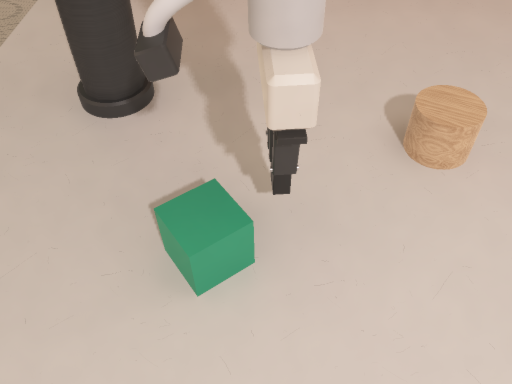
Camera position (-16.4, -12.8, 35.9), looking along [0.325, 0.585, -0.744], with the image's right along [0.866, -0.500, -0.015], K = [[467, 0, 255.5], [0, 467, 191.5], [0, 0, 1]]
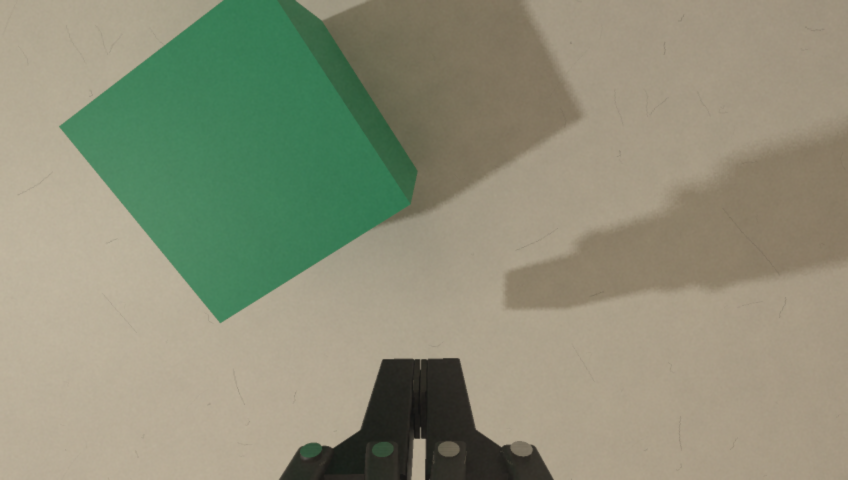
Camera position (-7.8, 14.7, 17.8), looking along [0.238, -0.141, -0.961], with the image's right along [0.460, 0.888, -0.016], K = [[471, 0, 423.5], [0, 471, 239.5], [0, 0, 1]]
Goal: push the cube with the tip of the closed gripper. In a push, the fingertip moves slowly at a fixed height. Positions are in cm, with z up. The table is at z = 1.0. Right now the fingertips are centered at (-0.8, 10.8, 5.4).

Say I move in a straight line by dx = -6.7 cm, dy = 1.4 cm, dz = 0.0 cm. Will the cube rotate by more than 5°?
Yes.
